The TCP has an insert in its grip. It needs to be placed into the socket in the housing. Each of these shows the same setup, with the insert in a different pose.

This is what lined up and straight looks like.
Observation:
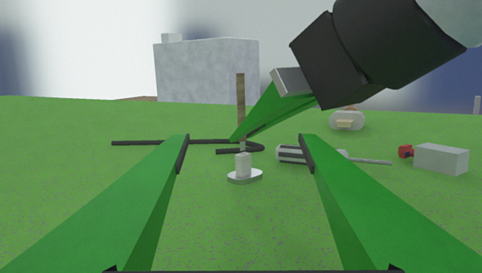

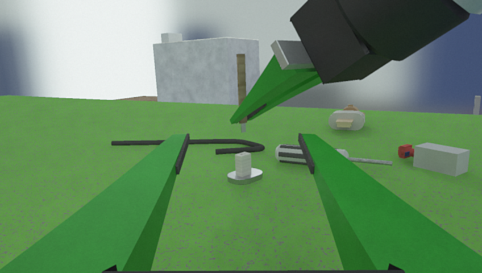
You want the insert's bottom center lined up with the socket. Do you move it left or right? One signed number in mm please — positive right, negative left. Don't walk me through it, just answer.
-1.2
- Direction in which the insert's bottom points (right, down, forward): [0.04, 0.98, 0.21]

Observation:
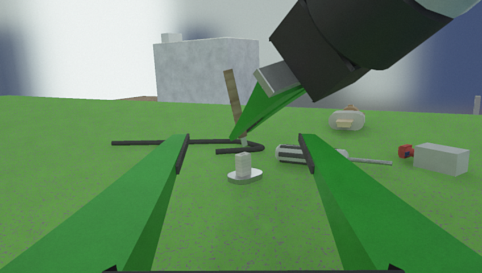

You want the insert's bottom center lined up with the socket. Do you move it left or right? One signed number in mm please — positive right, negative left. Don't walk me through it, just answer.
-2.0
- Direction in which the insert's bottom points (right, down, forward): [0.21, 0.93, 0.28]

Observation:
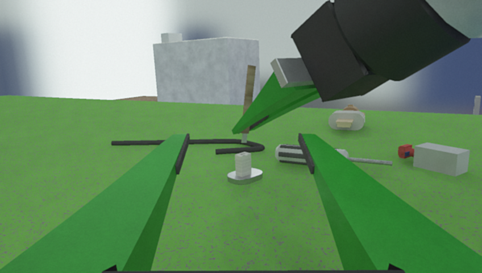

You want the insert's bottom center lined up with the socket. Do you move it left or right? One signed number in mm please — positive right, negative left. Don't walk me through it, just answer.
-1.2
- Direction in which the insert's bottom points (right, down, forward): [-0.10, 0.99, 0.11]

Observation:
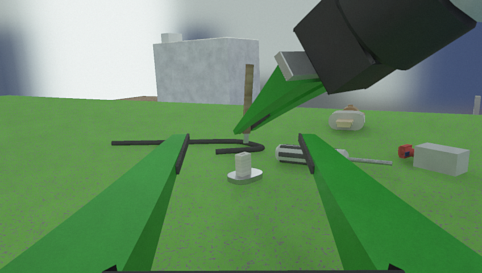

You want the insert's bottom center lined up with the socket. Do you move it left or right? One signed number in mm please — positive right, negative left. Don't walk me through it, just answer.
-2.9
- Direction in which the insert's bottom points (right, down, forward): [-0.05, 0.99, 0.15]

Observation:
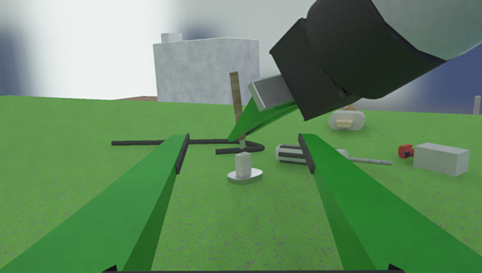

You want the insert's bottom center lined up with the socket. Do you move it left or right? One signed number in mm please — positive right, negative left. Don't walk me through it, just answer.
-0.2
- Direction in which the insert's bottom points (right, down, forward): [0.12, 0.94, 0.31]
